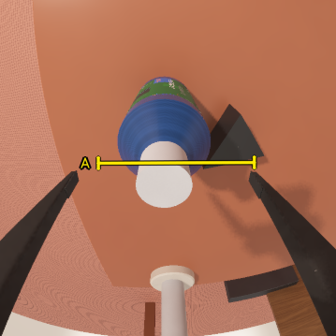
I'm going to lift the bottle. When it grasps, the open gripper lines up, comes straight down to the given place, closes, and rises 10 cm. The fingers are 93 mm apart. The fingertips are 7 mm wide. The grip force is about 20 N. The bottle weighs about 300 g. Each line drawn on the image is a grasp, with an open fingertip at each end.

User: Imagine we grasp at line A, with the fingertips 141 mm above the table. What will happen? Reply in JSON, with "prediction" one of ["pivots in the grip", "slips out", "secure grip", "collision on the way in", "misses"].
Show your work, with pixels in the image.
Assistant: Open fingertips: [98, 163] and [254, 162]
Way in: clear.
The fingers overlap it by 20 mm from their tips.
Width at the pads: 28 mm
Once gripped, the pads press on it head-on.
Weight: about 300 g
Center of mass: [164, 122], 1 mm horizontally from the middle of where it's gripped
The pads can hold that.
Answer: {"prediction": "secure grip"}
